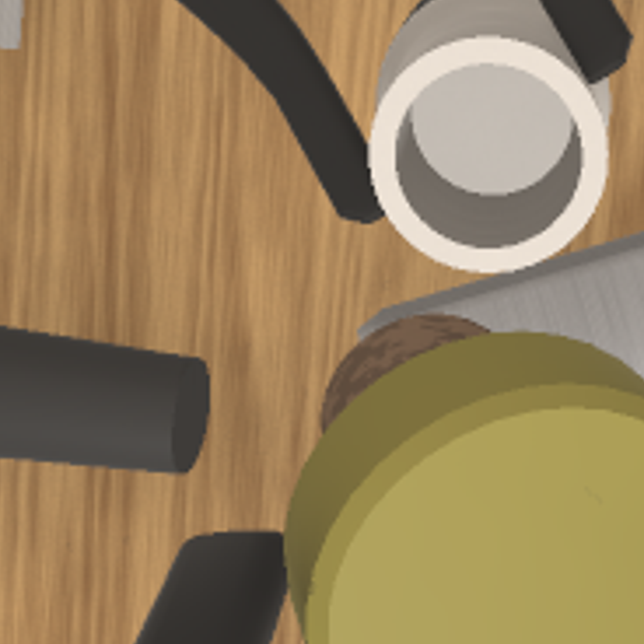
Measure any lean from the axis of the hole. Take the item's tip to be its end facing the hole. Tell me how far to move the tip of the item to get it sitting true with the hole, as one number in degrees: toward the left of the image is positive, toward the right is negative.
-18°
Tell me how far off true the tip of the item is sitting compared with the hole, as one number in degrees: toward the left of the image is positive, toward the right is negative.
18°
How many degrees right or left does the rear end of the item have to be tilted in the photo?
18° left.
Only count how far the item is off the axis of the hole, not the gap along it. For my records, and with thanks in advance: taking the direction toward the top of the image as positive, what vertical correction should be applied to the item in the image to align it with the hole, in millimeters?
+8.8 mm
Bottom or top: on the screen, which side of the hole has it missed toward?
bottom
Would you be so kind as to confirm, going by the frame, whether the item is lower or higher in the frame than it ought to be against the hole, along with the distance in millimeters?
Lower, 8.8 mm
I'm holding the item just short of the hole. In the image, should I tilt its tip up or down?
Down
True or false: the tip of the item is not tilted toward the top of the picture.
False
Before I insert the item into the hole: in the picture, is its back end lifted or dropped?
Dropped
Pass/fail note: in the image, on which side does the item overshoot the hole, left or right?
Left
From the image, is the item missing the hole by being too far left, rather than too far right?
Yes
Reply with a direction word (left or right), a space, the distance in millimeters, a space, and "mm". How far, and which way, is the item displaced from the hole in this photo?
left 4.0 mm
